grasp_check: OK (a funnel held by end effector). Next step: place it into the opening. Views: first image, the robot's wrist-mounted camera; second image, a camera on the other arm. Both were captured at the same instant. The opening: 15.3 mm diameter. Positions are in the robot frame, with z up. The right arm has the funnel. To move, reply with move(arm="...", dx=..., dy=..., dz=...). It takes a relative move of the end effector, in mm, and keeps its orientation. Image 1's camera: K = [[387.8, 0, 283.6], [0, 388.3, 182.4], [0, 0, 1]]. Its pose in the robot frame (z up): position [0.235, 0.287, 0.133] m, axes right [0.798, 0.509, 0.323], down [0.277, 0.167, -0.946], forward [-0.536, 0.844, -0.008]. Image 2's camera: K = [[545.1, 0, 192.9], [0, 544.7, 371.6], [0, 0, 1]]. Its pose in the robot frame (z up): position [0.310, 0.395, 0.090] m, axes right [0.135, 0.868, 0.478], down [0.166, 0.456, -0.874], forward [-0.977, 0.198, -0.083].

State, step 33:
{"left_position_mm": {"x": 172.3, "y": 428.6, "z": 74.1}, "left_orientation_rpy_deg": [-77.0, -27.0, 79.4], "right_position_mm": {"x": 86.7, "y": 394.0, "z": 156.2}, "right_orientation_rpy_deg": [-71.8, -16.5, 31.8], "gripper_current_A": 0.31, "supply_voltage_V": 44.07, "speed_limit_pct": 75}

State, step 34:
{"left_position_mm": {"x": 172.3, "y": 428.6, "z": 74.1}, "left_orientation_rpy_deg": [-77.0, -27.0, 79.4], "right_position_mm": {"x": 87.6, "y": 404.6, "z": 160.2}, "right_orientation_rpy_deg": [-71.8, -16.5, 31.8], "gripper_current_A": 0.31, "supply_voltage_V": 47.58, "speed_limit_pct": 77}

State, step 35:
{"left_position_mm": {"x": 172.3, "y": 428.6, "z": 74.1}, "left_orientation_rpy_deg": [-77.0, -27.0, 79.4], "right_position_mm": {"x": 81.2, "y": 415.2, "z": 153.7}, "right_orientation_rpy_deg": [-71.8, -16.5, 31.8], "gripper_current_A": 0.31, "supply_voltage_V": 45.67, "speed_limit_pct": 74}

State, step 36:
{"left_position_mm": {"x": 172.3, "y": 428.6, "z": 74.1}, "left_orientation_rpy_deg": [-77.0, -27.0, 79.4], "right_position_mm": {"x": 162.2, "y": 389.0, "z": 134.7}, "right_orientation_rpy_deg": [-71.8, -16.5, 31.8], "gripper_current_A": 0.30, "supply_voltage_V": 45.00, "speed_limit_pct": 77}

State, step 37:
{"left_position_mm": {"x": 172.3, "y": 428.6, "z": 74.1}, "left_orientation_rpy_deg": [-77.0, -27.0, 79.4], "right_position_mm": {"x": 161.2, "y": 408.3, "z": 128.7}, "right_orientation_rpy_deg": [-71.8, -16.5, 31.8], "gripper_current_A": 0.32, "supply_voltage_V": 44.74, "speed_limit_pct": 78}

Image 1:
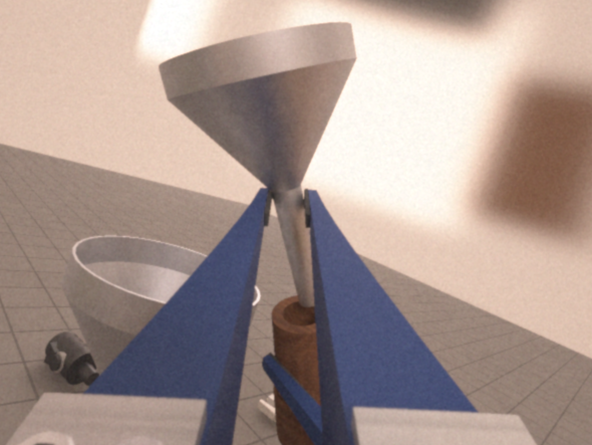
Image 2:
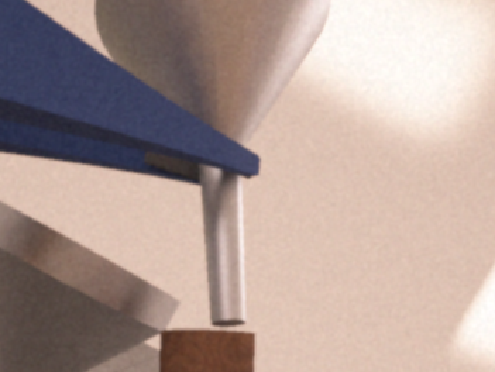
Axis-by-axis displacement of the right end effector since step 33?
{"x": 74.5, "y": 14.3, "z": -27.5}

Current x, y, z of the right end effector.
{"x": 161.2, "y": 408.3, "z": 128.7}
